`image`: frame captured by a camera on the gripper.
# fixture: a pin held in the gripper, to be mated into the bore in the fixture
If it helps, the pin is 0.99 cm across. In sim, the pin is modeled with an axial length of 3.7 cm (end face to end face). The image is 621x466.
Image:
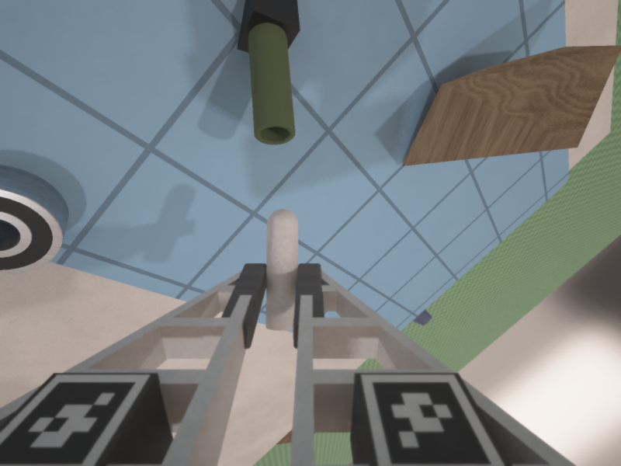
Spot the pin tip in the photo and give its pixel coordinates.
[282, 209]
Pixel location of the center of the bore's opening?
[275, 135]
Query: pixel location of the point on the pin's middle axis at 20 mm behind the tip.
[282, 272]
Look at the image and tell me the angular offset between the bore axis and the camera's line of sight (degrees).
61
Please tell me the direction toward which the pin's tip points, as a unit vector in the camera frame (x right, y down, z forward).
[0.00, -1.00, 0.07]
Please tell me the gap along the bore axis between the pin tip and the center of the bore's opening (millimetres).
27.4
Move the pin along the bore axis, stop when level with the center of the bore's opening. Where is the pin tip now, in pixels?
[276, 130]
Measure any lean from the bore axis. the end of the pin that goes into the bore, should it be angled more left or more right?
left
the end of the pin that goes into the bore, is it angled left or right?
right
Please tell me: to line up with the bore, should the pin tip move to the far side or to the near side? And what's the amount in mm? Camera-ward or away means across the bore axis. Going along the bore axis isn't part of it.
2.9 mm to the far side
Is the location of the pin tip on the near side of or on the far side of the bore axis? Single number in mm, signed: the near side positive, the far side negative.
+2.9
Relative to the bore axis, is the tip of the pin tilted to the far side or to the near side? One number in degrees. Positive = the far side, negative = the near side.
-8
